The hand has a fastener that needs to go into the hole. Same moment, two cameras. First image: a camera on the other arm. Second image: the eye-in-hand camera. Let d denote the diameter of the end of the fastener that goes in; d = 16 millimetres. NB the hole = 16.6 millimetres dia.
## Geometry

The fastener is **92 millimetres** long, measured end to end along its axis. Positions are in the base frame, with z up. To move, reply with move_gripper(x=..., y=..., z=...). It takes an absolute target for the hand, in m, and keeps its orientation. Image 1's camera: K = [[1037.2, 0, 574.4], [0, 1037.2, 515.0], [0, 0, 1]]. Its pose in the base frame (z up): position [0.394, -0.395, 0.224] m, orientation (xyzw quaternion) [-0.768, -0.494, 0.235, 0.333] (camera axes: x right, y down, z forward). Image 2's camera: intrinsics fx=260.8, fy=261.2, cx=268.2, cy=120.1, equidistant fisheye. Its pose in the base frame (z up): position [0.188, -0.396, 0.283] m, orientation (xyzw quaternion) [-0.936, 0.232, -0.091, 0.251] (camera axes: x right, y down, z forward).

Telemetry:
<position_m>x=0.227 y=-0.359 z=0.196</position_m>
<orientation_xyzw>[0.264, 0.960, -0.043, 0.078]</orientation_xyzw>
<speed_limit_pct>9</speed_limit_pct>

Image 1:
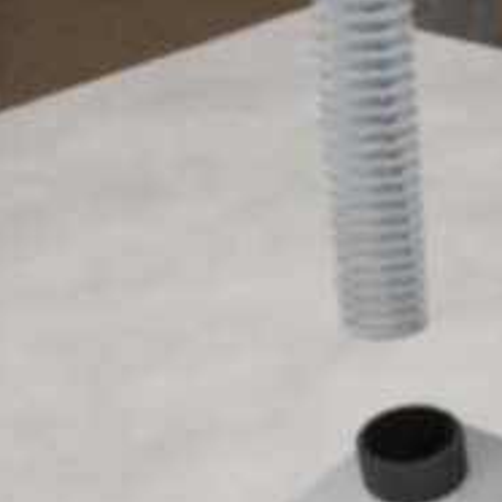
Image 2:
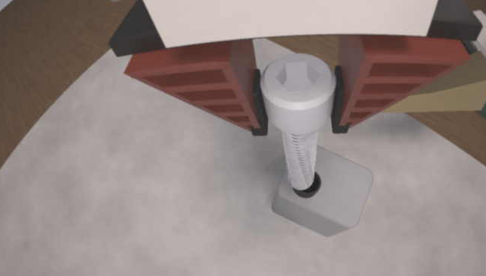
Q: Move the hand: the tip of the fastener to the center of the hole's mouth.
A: move_gripper(x=0.236, y=-0.360, z=0.178)
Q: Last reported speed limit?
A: 9%
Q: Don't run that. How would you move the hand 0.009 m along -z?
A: move_gripper(x=0.227, y=-0.359, z=0.187)
